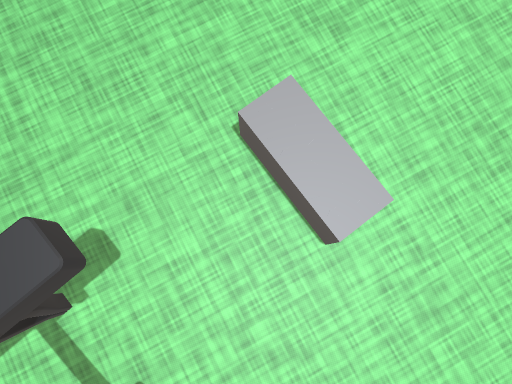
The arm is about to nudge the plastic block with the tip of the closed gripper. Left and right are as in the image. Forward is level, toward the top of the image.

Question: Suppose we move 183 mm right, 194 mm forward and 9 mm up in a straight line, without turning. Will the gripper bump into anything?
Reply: No
